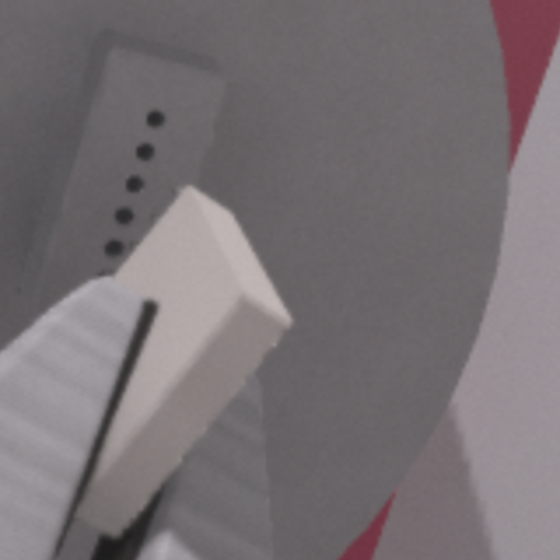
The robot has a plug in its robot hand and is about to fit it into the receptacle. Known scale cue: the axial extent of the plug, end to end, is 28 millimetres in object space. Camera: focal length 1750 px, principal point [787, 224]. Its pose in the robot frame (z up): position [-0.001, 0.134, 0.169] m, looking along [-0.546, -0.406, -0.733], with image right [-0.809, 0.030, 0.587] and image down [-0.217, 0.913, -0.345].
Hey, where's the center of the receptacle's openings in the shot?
[130, 201]
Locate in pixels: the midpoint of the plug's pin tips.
[123, 261]
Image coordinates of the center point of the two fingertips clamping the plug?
[165, 330]
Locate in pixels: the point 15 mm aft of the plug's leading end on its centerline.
[150, 337]
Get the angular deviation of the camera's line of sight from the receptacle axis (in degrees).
20 degrees
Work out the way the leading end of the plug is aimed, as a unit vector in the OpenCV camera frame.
[-0.44, -0.31, 0.85]
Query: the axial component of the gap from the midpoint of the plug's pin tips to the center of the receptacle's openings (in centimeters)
0.40 cm
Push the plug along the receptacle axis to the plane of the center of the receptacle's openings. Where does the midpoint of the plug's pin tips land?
[114, 242]
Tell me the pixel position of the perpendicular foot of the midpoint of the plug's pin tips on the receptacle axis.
[138, 218]
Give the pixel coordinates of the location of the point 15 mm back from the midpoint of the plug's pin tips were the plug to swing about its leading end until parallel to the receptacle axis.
[159, 341]
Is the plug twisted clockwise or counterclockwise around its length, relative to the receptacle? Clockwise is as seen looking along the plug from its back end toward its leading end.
clockwise
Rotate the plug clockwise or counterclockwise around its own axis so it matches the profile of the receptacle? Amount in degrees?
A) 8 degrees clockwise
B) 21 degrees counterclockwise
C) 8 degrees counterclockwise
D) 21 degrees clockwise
B
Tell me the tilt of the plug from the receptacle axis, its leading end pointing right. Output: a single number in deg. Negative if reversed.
1
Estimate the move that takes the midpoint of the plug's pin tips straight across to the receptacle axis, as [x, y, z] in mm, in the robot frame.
[-0.1, -2.5, 2.1]
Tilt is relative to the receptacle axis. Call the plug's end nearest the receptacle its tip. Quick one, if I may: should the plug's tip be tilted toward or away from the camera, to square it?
Toward
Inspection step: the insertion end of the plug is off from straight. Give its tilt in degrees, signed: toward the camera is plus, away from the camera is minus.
-2°
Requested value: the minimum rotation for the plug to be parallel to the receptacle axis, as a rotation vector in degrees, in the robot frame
[-1, -2, 2]
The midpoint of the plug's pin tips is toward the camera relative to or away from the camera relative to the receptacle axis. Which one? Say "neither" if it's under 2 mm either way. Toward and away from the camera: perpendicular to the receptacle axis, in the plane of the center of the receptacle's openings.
away
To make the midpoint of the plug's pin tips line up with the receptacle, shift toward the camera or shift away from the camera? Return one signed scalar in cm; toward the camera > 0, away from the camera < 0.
0.25
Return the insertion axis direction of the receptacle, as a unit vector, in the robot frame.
[0.00, -0.65, -0.76]
